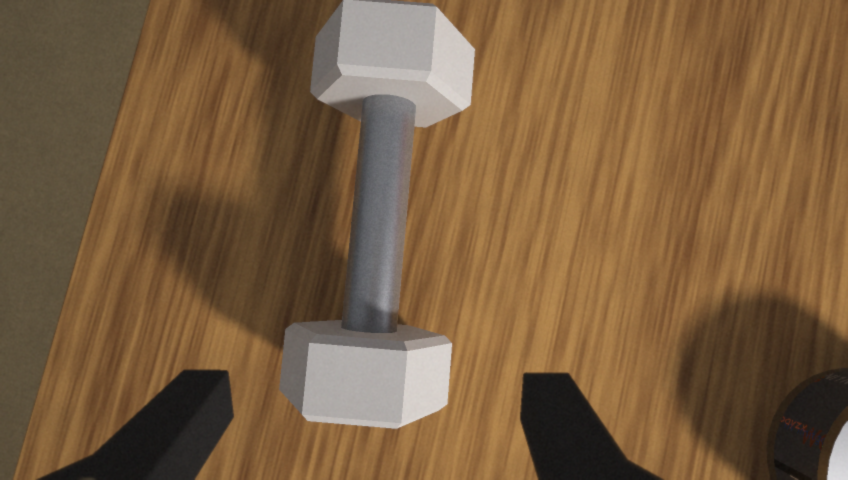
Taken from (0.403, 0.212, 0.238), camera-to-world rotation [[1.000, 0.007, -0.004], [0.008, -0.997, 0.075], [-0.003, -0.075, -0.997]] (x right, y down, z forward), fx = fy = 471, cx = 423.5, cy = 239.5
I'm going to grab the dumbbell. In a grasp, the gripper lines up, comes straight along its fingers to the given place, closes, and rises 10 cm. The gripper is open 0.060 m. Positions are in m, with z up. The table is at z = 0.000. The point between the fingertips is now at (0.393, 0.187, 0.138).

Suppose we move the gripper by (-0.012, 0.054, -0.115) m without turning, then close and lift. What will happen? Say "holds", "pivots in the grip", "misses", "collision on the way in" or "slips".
holds

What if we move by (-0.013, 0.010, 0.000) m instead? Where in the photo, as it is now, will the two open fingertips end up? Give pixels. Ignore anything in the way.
(171, 346) and (458, 348)
